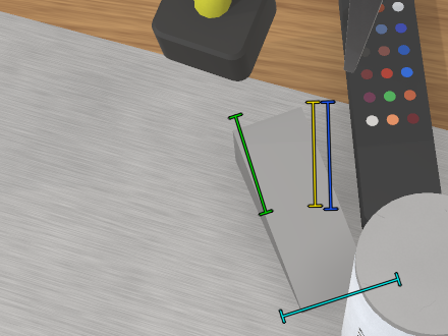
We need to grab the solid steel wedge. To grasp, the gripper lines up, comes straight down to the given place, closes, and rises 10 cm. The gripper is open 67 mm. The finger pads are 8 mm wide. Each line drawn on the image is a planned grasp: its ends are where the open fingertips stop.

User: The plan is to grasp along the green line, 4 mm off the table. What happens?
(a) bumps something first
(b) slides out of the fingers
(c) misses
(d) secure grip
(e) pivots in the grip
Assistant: a
